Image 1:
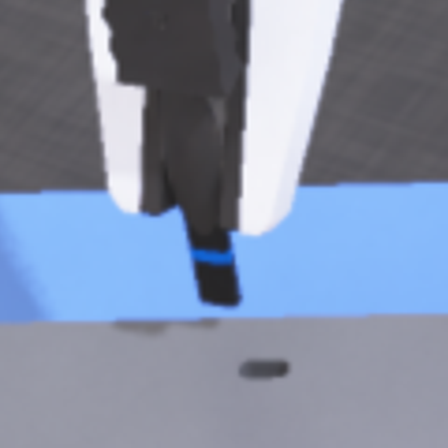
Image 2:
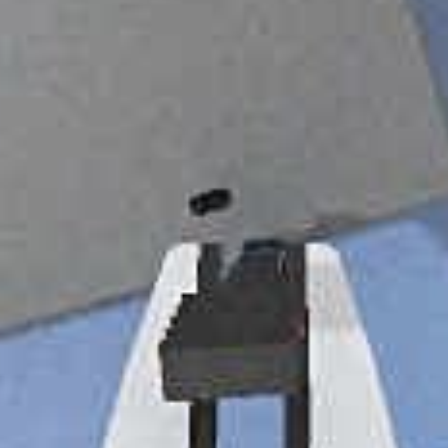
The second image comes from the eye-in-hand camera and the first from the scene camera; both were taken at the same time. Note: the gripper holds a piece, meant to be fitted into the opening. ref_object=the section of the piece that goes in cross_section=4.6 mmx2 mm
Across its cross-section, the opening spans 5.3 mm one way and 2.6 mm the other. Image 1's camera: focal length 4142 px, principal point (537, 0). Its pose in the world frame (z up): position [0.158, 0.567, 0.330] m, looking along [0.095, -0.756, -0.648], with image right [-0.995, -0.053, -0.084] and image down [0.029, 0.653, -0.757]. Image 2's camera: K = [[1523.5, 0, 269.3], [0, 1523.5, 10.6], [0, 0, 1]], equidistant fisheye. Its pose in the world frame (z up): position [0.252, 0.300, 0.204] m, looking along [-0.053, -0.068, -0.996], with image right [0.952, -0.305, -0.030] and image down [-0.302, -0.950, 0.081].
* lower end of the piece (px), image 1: (220, 299)

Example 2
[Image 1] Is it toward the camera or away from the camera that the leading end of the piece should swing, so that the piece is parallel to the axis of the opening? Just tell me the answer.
toward
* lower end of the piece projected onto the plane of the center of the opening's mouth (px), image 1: (225, 327)
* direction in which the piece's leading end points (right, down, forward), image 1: [0.08, 0.73, 0.68]
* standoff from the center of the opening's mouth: 4 mm
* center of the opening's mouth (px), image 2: (210, 202)
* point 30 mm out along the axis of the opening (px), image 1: (226, 157)
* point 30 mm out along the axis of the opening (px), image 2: (190, 262)
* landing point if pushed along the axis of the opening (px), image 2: (263, 238)

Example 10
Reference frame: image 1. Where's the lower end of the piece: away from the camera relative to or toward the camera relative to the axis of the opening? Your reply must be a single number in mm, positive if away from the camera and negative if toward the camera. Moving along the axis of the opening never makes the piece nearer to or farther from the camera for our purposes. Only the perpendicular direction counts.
+7

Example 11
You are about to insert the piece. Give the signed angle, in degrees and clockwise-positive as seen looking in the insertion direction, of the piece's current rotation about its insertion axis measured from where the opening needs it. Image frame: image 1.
+13°

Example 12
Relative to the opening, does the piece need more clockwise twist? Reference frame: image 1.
No.
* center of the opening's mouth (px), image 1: (264, 369)
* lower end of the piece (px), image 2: (262, 246)
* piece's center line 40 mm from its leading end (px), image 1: (168, 21)
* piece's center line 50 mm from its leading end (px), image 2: (230, 362)
